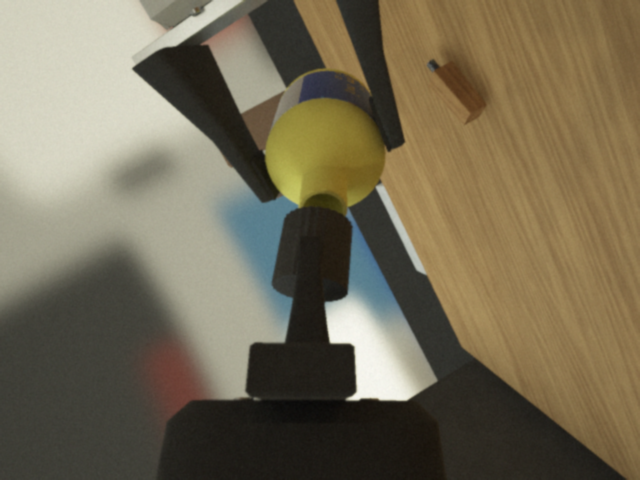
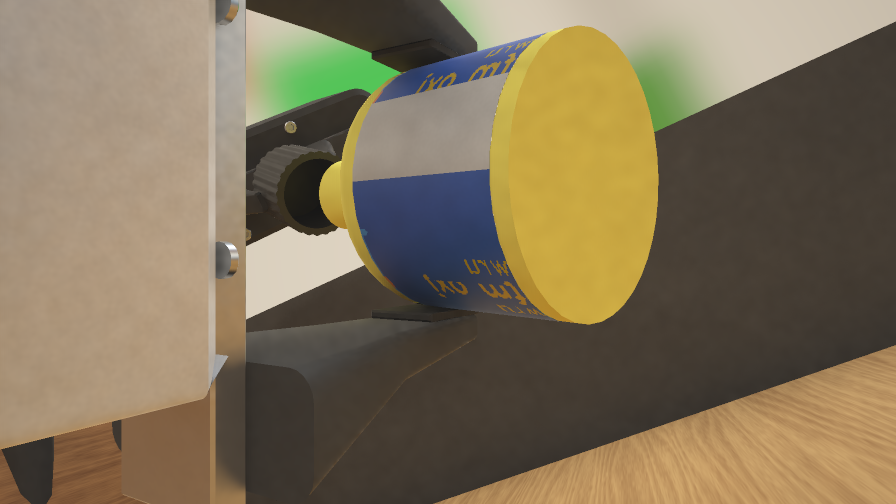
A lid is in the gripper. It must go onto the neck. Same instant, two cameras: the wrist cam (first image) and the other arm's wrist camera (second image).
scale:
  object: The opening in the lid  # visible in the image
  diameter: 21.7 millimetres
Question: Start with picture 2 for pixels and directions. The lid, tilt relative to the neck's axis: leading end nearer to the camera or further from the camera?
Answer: nearer

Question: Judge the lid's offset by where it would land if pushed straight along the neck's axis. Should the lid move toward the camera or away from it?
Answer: away

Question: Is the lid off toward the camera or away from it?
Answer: toward
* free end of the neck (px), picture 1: (322, 210)
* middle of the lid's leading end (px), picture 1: (318, 226)
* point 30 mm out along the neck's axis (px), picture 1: (320, 265)
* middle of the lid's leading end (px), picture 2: (318, 194)
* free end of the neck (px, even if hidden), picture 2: (347, 195)
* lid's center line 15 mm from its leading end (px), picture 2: (302, 187)
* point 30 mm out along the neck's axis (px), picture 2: (291, 198)
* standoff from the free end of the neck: 11.7 mm
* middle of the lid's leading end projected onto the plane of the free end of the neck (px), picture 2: (341, 192)
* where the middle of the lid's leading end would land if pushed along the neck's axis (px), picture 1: (319, 207)
